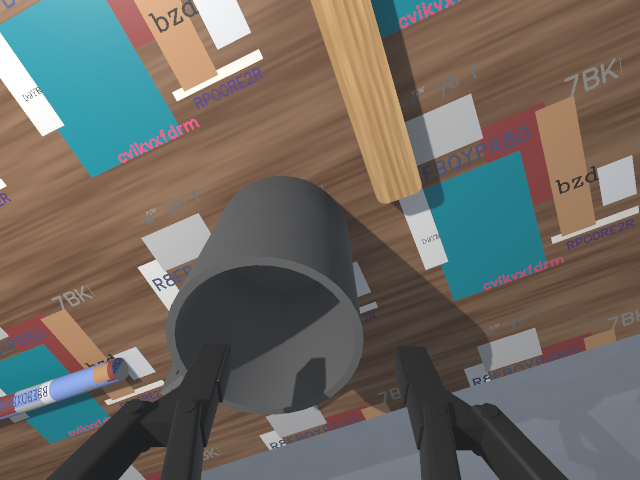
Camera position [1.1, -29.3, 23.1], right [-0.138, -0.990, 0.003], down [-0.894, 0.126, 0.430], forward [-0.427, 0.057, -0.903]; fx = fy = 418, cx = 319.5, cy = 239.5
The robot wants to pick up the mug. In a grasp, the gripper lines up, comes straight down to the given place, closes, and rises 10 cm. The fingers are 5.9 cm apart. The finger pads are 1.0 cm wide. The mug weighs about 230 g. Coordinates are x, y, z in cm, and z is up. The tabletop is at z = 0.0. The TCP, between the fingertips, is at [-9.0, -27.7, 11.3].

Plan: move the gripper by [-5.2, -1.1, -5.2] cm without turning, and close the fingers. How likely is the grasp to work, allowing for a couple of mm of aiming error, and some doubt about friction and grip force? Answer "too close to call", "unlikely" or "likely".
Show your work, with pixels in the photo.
Open fingertips: [292, 362] and [405, 364]
Their height above the table: 6.1 cm
Way in: a finger hits the mug at [265, 413].
Answer: unlikely

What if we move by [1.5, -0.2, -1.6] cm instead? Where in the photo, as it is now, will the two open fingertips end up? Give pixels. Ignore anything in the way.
[235, 294] and [390, 297]
